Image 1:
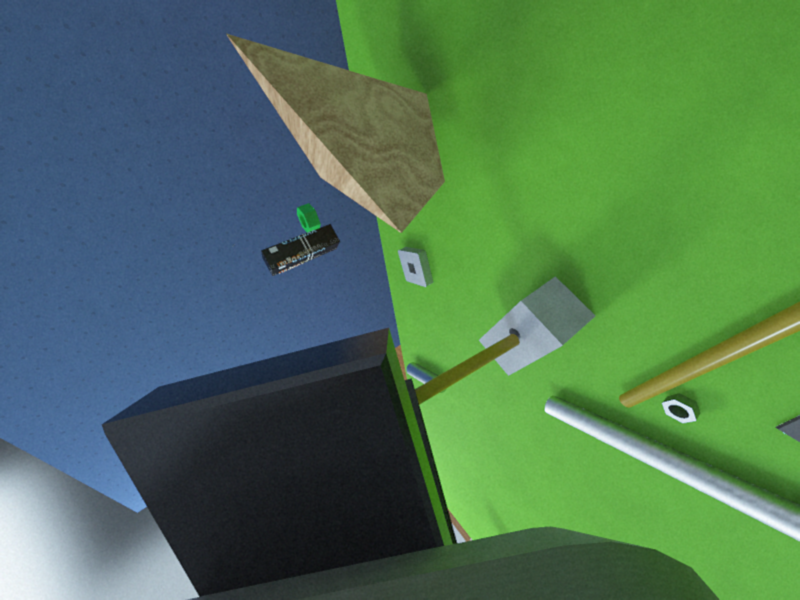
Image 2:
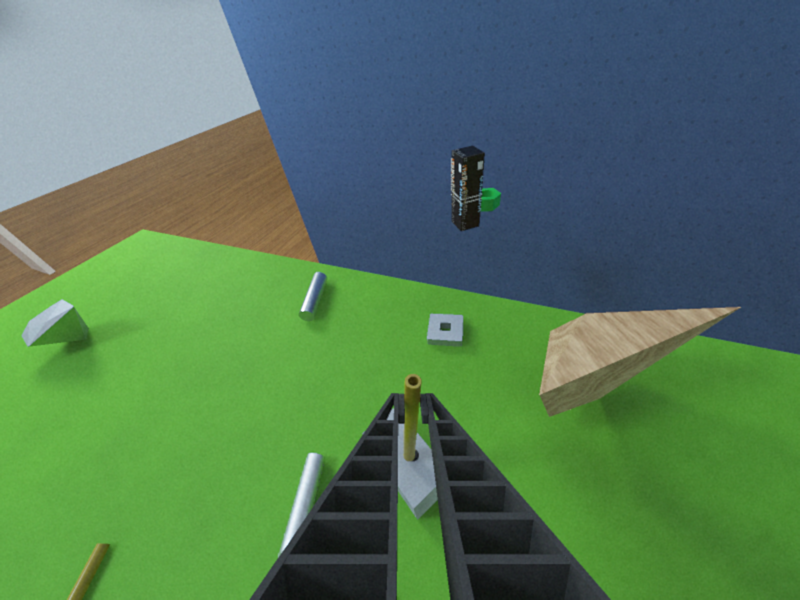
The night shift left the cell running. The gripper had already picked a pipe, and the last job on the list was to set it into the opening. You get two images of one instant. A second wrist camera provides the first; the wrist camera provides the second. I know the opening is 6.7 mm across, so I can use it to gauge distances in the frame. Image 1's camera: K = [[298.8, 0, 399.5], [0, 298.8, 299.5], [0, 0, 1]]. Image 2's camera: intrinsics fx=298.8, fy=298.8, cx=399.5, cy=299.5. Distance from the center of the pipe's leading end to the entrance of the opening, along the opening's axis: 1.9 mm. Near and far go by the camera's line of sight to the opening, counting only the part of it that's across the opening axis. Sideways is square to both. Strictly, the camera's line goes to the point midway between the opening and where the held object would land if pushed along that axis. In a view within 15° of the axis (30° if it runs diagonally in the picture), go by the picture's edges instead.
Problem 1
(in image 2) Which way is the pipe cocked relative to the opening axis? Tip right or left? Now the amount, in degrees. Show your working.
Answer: Tip at (409, 455)
50 mm back along its center line: (411, 413)
If it were straight, that would be at (397, 414)
The difference has a component of 13.6 px right
At about 2.32 px/mm, that's 13.6 / 2.32 = 5.9 mm
Its tail end leans asin(5.9 / 50) = 7° that way, so its tip points left
Answer: left, 7 deg
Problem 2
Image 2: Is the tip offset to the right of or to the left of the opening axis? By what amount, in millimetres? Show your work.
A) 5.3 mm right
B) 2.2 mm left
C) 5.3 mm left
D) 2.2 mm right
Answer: Tip at (409, 455), opening at (413, 455)
Gap along the axis ≈ 1.9 mm
Pushed straight in, it lands at (409, 456)
Its miss has a component of 4.0 px left
Scale that way ≈ 1.82 px/mm
Offset = 4.0 / 1.82 = 2.2 mm
Answer: B
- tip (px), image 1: (514, 339)
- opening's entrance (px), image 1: (514, 334)
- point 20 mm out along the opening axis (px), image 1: (487, 355)
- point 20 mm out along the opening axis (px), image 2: (409, 441)
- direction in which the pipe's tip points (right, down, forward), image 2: [0.00, 0.72, 0.69]
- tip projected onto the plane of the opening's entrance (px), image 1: (516, 337)
